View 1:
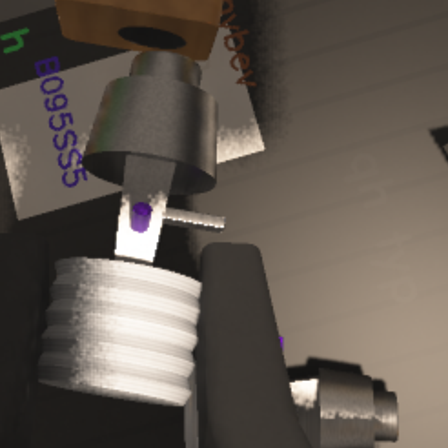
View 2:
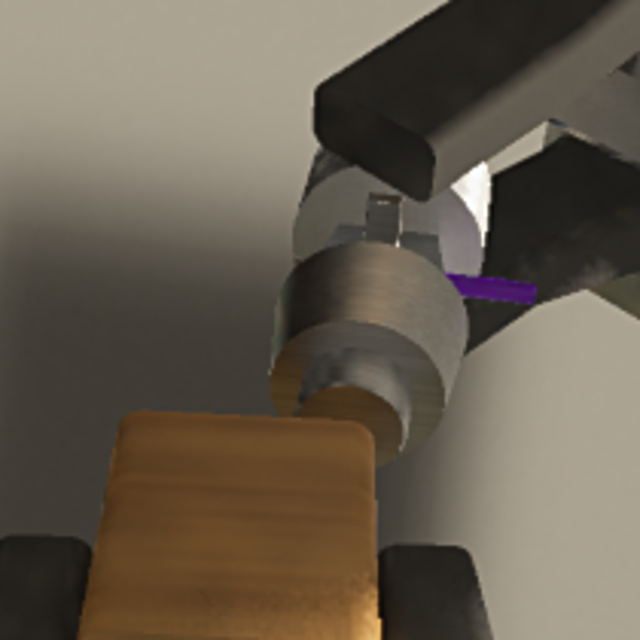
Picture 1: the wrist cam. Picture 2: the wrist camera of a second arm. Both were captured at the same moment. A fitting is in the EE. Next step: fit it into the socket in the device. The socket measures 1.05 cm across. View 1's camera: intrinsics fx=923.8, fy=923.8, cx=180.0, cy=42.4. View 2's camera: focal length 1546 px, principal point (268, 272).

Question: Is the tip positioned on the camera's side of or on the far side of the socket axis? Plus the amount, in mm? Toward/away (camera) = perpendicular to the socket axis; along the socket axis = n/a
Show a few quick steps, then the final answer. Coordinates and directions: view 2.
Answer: View 2: tip at (349, 429), socket at (224, 500)
View 1: tip at (167, 64), socket at (151, 38)
Let g be the gap along the axis, d the offset away from view 2's camera, and s the offset to the right in view 2
s ≈ 10.5 mm
In view 2 it looks 7.2 mm out along the axis: 0.67 g - 0.74 d + 0.04 s = 7.2
In view 1 it looks 3.4 mm out along the axis: 0.96 g - 0.28 s = 3.4
Solving: g = 6.6 mm, d = -3.2 mm
Final answer: camera's side, 3.2 mm
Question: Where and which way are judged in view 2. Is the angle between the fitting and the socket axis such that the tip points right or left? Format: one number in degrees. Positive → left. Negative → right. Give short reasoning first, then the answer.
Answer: Tip at (349, 429)
30 mm back along its center line: (386, 248)
If it were straight, that would be at (348, 244)
The difference has a component of 38.1 px right
At about 9.63 px/mm, that's 38.1 / 9.63 = 4.0 mm
Its back end leans asin(4.0 / 30) = 8° that way, so its tip points left
Final answer: 8
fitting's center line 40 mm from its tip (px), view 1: (117, 354)
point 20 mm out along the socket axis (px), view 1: (129, 163)
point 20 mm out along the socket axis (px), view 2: (238, 359)
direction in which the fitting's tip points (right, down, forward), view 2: [-0.17, 0.54, -0.82]
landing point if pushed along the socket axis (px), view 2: (349, 480)
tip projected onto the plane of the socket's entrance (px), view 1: (174, 21)
